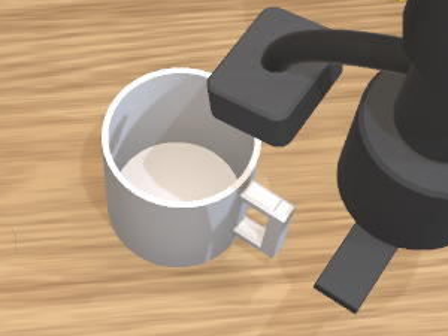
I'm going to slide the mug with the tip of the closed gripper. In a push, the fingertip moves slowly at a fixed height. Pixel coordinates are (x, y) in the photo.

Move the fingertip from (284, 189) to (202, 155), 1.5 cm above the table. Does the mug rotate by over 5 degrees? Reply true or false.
true
